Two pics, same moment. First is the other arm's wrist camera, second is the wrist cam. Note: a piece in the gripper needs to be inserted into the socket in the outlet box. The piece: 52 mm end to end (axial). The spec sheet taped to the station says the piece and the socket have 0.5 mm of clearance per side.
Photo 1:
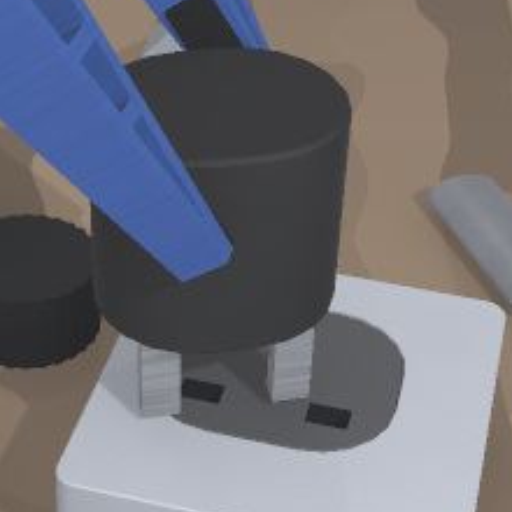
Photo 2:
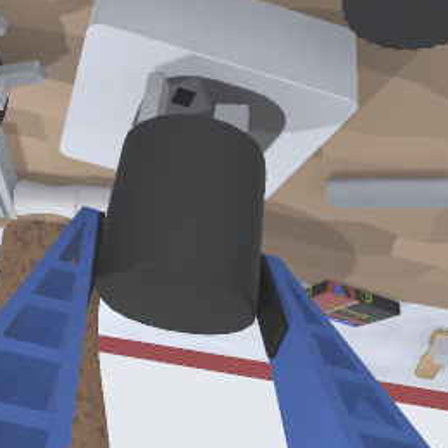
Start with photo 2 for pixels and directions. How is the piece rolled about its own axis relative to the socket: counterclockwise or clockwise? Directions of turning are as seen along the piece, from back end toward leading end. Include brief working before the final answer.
Across its leading end, its midline runs from (160, 106) to (248, 108)
Matched to the socket, that would run from (161, 94) to (245, 120)
So it's rolled about 26° counterclockwise
=> Counterclockwise
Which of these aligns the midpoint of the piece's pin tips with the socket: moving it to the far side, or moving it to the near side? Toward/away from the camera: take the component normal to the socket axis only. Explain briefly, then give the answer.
Photo 2: leading end at (203, 107), socket at (204, 128)
Photo 1: leading end at (211, 366), socket at (276, 368)
Let g be the gap along the axis, d the offset away from photo 2's camera, and s the offset to the right in photo 2
s ≈ -1.2 mm
In photo 2 it looks -5.4 mm out along the axis: 0.84 g + 0.55 d = -5.4
In photo 1 it looks -11.1 mm across the axis (right is positive): 1.0 d - 0.09 s = -11.1
Solving: g = 0.9 mm, d = -11.2 mm
=> Far side
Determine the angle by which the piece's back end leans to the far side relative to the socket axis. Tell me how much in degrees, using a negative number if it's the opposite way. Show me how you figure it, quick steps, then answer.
Leading end at (203, 107)
50 mm back along its center line: (174, 297)
If it were straight, that would be at (174, 299)
The difference has a component of 1.8 px to the near side
At about 1.46 px/mm, that's 1.8 / 1.46 = 1.2 mm
Its back end leans asin(1.2 / 50) = 1° that way, so its leading end points to the far side
=> -1
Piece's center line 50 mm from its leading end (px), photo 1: (218, 110)
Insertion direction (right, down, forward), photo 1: [-0.03, 0.75, 0.66]
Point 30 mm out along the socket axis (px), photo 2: (190, 229)
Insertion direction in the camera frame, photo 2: [0.17, -0.82, 0.55]
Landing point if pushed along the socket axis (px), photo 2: (204, 104)
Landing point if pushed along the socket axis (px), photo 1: (211, 370)
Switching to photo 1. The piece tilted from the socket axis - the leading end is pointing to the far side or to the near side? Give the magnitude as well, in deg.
0°
